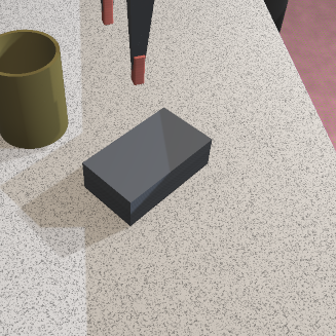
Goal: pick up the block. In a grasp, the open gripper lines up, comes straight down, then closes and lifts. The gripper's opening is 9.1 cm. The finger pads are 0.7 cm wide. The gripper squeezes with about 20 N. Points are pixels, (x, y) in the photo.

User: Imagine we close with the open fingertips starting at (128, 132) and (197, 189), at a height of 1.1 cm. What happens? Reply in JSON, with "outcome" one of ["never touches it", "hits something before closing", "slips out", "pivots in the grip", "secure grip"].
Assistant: {"outcome": "secure grip"}
